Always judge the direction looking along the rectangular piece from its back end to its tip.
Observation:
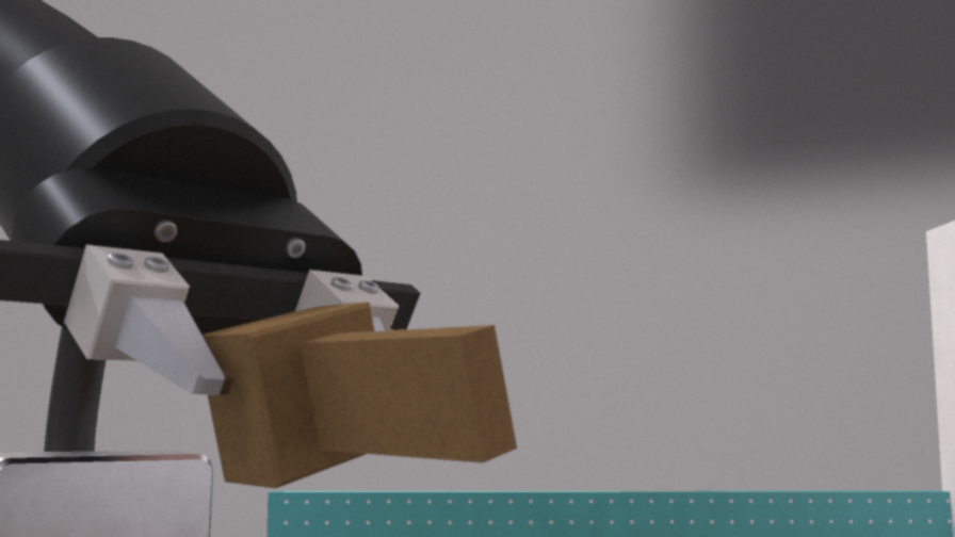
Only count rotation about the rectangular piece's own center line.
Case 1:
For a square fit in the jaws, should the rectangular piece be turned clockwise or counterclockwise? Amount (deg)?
counterclockwise, 15.9°
